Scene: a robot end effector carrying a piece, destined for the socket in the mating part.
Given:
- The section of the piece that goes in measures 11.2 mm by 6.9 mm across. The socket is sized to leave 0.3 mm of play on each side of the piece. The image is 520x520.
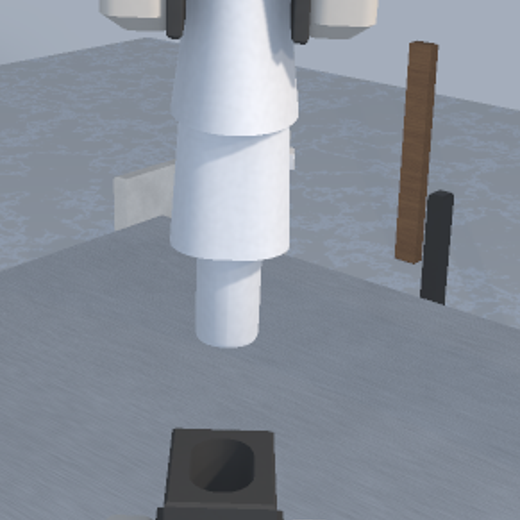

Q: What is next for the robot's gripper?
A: It's lined up and straight, so guide it straight in.
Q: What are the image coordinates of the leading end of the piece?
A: (226,326)
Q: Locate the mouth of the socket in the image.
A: (221,464)
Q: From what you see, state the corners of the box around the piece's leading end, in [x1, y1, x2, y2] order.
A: [196, 307, 256, 347]
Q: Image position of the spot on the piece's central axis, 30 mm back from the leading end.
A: (236,58)
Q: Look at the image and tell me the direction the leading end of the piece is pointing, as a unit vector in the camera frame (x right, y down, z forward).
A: [-0.04, 0.93, 0.37]
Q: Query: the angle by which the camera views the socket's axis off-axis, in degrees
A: 58.4°
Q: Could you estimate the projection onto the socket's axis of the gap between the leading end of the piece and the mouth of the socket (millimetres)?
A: 17.7 mm
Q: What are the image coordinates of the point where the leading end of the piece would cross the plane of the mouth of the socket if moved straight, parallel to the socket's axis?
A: (221,464)
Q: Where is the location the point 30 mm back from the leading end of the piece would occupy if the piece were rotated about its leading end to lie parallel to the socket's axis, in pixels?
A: (236,58)
